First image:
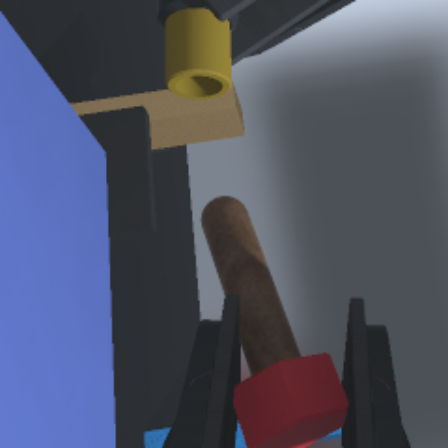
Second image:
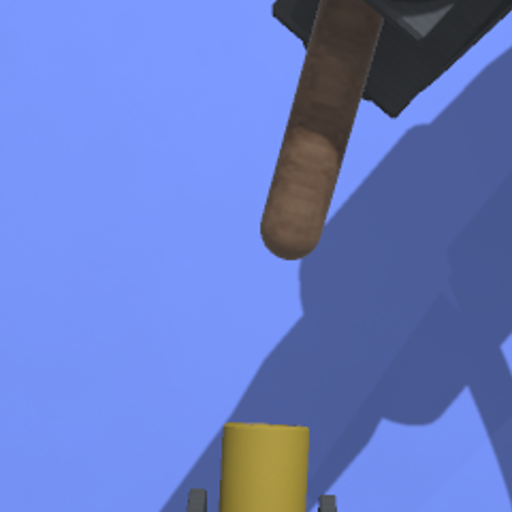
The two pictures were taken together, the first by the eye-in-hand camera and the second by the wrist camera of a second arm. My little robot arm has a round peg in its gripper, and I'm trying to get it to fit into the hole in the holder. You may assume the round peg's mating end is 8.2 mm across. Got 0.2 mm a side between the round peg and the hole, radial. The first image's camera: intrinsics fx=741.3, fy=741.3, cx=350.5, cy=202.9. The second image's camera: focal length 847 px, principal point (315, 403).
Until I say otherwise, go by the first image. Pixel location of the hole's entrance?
(199, 86)
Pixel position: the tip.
(218, 200)
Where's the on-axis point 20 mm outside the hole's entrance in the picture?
(201, 189)
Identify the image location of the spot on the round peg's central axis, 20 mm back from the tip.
(253, 301)
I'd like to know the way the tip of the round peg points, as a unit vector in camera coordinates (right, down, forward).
[-0.37, -0.81, 0.45]
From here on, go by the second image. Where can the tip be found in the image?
(282, 258)
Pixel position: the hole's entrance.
(266, 424)
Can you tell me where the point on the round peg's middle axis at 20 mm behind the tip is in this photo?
(325, 106)
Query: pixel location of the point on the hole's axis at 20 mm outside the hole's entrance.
(274, 279)
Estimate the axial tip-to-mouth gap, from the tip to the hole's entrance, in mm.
22
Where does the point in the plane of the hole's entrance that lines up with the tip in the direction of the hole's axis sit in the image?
(274, 425)
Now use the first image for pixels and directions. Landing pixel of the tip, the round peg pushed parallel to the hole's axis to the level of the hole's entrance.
(215, 83)
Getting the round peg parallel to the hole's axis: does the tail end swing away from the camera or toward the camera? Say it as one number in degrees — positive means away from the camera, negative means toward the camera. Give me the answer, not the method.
+15
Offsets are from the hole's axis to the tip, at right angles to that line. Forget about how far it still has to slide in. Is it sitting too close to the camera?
Yes
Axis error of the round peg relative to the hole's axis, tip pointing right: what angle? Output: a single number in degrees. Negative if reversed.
-15
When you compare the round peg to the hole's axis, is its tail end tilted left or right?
right
